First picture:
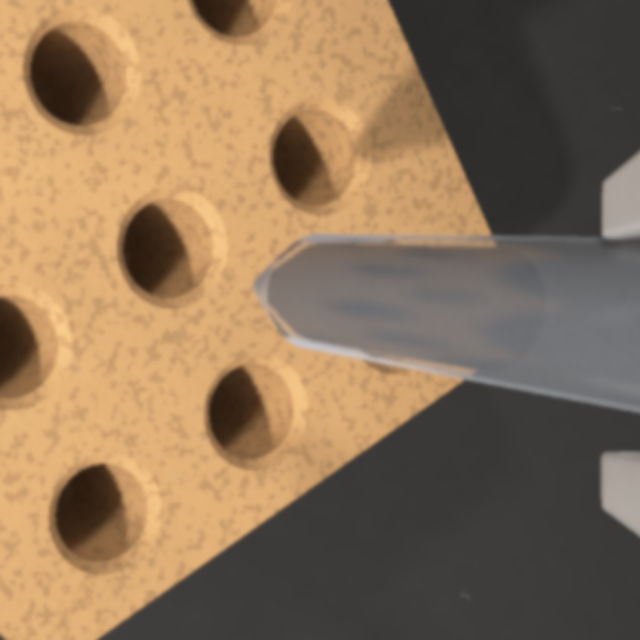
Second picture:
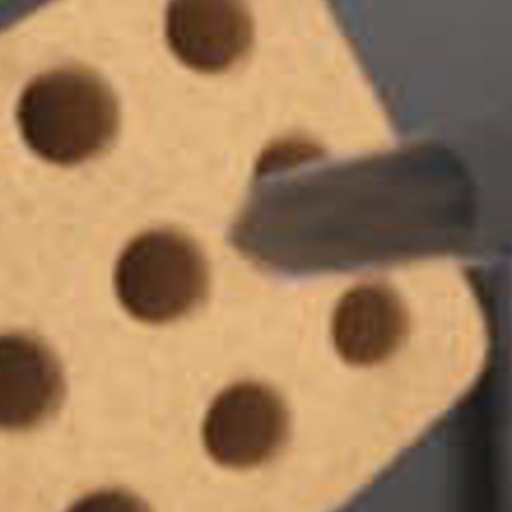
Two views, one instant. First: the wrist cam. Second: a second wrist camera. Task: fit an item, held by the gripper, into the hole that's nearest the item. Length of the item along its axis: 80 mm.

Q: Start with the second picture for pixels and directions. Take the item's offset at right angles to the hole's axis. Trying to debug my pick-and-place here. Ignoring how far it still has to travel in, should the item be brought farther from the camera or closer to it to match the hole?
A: Farther

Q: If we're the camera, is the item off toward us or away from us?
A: toward us

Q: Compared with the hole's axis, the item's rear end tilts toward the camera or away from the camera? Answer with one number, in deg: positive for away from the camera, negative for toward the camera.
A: 0

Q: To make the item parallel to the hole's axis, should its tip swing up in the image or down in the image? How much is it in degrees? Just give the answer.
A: up, 4 deg

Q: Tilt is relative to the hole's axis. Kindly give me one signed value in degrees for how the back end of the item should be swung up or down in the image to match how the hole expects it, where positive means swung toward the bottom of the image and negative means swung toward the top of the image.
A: +4°
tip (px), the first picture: (264, 286)
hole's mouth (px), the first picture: (172, 248)
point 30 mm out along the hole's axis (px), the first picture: (271, 237)
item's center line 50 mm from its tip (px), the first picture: (540, 314)
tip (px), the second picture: (235, 236)
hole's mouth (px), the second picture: (160, 279)
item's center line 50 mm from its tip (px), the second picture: (472, 192)
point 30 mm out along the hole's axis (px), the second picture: (253, 282)
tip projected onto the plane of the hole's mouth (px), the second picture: (154, 239)
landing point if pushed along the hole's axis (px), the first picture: (177, 289)
